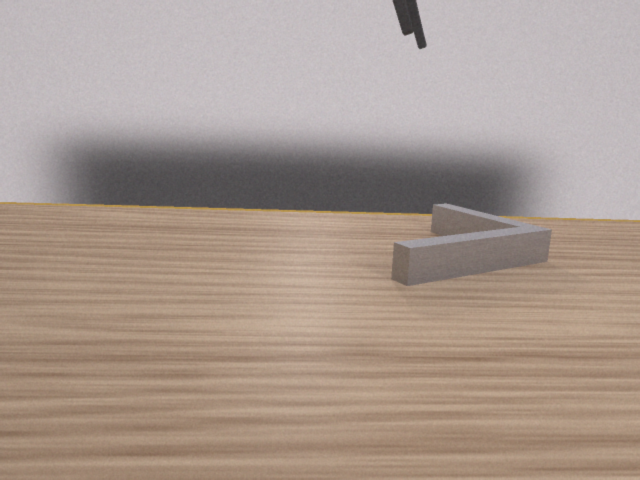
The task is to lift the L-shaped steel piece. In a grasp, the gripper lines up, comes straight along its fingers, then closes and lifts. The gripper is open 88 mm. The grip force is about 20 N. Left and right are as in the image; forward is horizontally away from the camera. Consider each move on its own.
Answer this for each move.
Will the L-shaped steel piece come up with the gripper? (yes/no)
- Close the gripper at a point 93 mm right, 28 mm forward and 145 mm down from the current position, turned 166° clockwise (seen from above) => no
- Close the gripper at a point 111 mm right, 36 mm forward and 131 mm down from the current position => no
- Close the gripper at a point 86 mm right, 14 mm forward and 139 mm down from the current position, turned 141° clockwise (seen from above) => yes
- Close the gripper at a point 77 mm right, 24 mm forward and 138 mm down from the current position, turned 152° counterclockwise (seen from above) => no
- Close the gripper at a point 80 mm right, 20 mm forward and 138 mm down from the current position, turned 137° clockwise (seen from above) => yes
